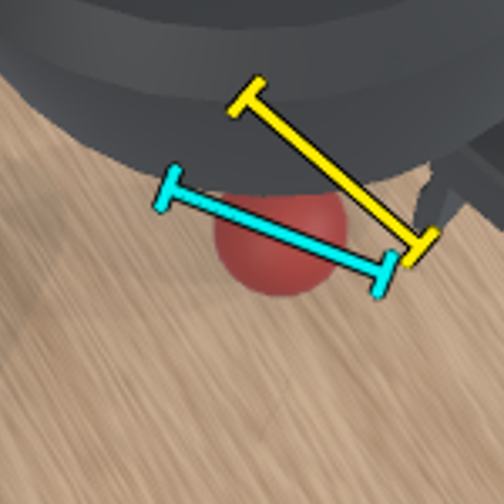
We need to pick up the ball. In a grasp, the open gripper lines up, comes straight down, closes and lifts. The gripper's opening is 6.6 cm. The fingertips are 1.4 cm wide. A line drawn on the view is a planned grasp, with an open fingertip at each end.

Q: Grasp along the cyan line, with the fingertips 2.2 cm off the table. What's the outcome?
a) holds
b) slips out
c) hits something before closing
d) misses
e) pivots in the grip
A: a
